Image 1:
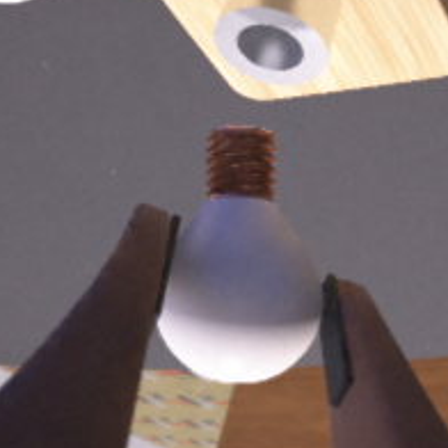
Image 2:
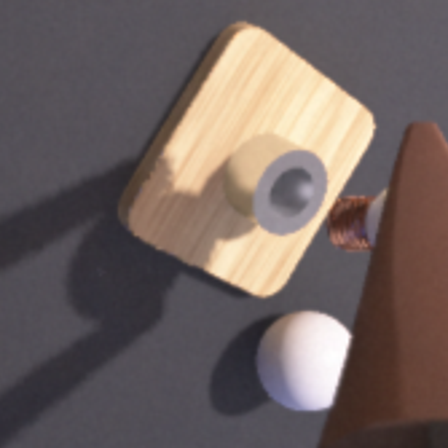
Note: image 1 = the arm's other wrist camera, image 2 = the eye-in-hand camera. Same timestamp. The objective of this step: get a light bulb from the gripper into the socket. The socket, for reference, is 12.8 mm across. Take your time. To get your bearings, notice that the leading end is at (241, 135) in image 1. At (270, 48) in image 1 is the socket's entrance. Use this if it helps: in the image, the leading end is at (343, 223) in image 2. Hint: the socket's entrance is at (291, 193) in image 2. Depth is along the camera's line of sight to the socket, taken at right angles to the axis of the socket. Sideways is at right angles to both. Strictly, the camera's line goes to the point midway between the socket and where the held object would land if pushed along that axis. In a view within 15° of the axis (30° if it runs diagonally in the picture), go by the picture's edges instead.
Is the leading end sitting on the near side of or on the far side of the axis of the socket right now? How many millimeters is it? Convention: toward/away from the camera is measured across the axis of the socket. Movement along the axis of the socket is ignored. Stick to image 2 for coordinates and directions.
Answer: 0 mm
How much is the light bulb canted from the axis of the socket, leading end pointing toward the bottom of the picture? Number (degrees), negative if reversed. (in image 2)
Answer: 21
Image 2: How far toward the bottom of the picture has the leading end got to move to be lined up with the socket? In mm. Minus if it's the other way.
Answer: 0
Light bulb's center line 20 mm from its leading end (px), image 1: (239, 252)
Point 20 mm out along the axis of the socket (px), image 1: (241, 137)
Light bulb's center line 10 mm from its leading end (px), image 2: (377, 223)
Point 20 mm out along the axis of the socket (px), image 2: (344, 224)
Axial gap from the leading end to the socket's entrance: 20 mm
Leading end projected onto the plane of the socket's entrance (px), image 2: (291, 193)
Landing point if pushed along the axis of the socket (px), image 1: (269, 48)
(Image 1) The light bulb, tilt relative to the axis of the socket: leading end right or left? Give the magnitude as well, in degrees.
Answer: Left, 16°
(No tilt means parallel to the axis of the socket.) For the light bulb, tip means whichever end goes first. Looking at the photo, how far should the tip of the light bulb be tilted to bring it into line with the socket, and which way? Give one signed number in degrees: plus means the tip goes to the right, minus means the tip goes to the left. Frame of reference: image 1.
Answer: 16°
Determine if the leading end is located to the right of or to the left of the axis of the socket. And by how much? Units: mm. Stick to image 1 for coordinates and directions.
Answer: 0 mm
